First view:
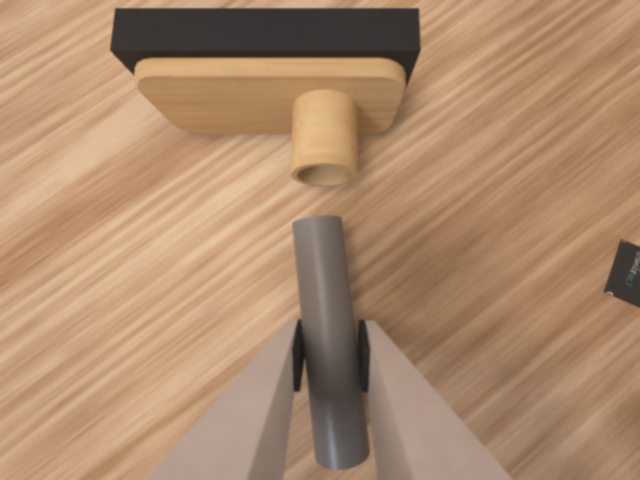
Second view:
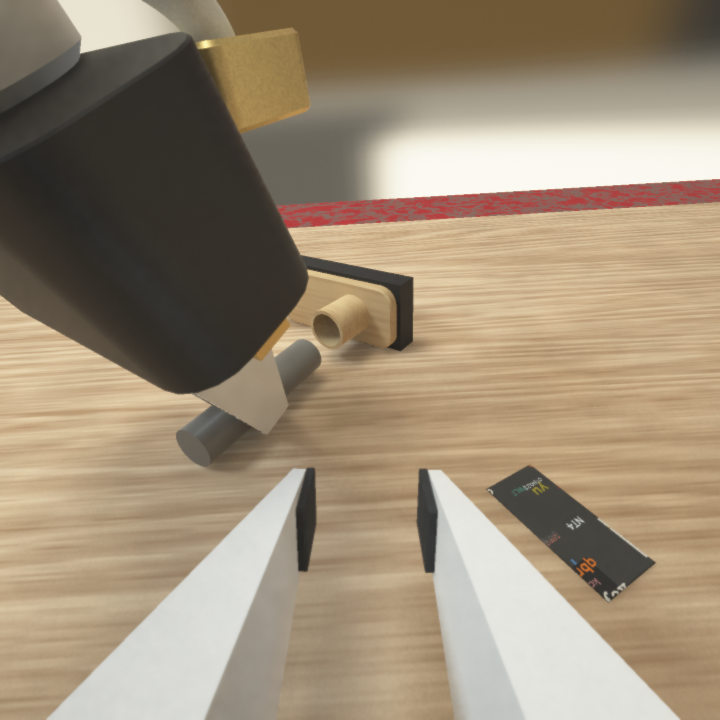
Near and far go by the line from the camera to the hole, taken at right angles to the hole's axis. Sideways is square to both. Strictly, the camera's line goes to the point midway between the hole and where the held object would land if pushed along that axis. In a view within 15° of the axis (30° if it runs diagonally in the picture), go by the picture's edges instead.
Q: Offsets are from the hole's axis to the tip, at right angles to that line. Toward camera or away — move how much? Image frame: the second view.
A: 7.4 mm toward the camera.
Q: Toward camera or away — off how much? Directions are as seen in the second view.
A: 7.4 mm away from the camera.
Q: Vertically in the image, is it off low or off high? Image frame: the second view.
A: Low
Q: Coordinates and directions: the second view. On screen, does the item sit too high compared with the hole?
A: No
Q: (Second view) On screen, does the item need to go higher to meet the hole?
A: Yes
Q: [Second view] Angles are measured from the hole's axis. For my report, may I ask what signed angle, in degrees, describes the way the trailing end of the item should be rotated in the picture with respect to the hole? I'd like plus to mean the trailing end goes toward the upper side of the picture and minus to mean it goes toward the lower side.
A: +5°
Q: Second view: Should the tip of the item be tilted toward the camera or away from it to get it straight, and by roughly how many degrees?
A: Toward the camera, 5°
